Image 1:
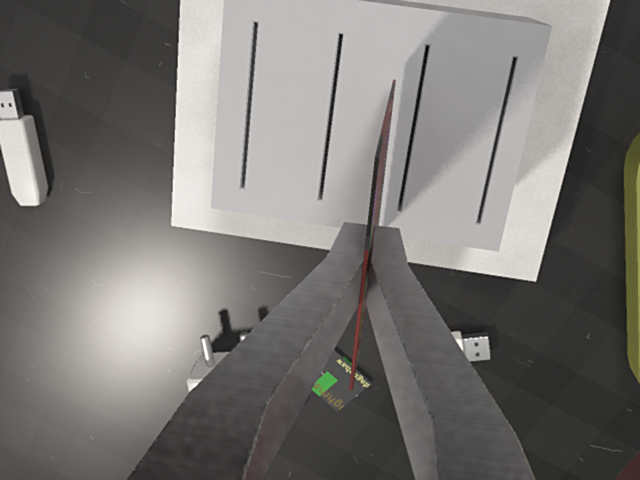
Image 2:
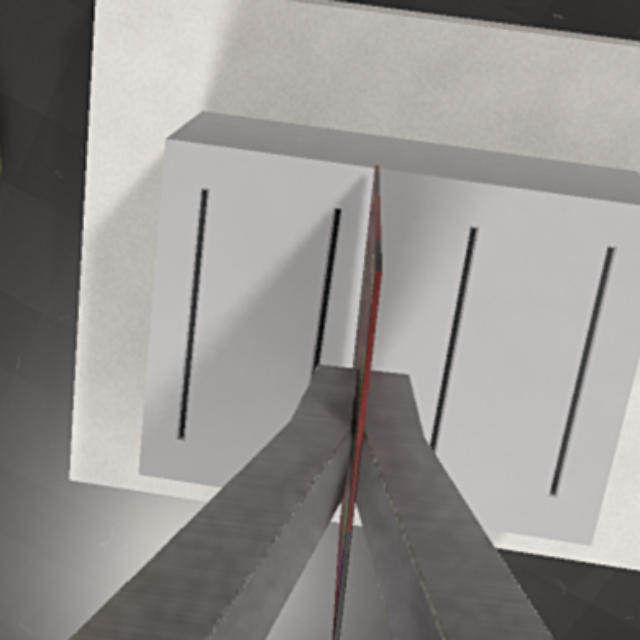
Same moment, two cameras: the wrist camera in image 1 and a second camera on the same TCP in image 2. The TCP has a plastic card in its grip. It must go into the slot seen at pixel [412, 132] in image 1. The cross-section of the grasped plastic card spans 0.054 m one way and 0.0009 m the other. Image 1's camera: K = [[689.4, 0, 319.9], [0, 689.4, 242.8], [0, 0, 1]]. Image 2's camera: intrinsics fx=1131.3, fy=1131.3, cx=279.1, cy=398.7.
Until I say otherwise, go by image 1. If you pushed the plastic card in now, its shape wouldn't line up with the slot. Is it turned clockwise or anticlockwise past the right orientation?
It's turned anticlockwise past it.

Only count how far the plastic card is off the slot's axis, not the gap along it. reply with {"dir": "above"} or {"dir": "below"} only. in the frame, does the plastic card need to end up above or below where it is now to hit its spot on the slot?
{"dir": "above"}

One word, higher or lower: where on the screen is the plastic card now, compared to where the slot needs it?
lower

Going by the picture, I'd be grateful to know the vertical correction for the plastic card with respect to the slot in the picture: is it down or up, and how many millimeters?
Up, 9 mm

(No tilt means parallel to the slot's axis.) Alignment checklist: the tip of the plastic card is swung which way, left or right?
right

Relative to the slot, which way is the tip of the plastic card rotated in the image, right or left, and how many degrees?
Right, 2 degrees

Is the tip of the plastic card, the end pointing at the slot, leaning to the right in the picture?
Yes

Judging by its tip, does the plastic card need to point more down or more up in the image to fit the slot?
down

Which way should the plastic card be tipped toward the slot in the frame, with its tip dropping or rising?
dropping

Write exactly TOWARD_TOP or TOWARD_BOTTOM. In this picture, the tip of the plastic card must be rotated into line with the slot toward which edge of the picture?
TOWARD_BOTTOM

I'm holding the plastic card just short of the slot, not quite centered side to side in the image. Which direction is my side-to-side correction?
Rightward.

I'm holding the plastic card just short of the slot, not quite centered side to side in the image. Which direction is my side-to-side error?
Leftward.

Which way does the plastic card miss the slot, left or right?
left
